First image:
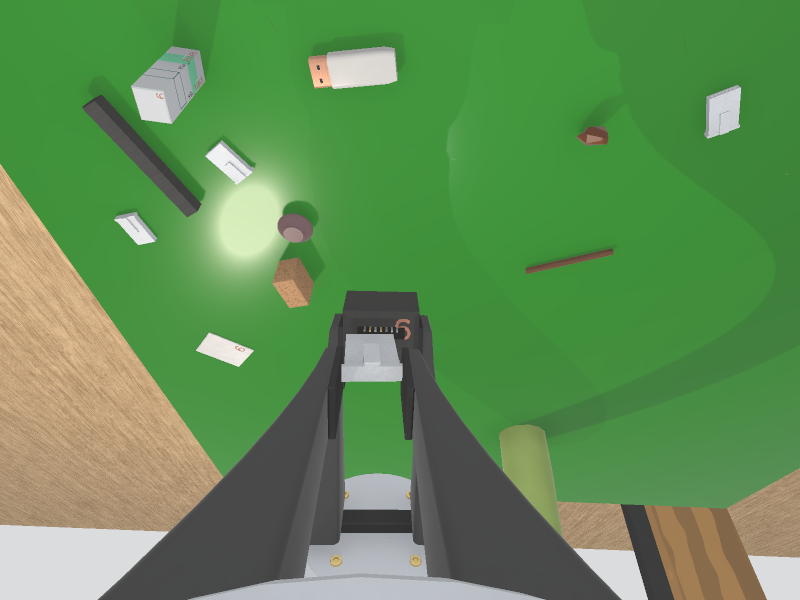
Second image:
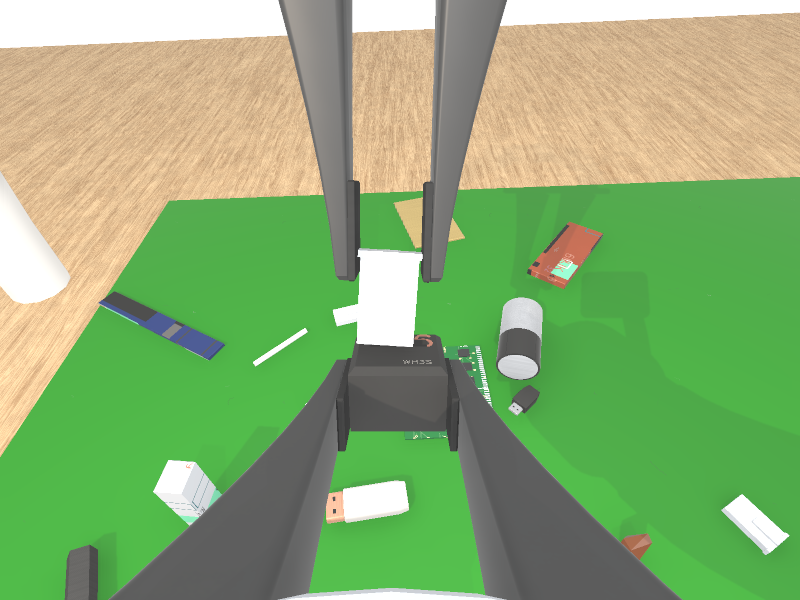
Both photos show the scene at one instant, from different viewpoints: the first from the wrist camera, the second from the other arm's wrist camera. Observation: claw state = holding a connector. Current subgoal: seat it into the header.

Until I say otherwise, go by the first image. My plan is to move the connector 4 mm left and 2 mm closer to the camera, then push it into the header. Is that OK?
No. That move goes the wrong way. Swing the connector's tail end 3 degrees left and 7 degrees farther from the camera, pivoting on its leading end. Move the connector 4 mm right and 2 mm closer to the camera. Then push it straight in.

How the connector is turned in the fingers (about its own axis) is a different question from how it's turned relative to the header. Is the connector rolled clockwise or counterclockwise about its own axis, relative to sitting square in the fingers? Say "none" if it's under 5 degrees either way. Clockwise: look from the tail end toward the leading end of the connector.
none
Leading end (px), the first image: (369, 339)
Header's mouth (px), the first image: (380, 333)
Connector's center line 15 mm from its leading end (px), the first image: (370, 356)
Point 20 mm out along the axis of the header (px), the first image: (379, 362)
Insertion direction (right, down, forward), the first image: [-0.02, -0.40, 0.91]
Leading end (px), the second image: (385, 343)
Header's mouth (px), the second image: (398, 342)
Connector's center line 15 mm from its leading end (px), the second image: (387, 295)
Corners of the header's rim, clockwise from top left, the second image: (370, 339), (426, 339), (426, 346), (369, 346)
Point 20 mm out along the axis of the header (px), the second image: (398, 281)
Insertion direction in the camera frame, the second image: [0.00, 0.94, 0.35]
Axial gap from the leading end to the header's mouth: 1 mm
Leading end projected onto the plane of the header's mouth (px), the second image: (385, 346)
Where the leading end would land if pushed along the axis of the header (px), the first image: (369, 338)
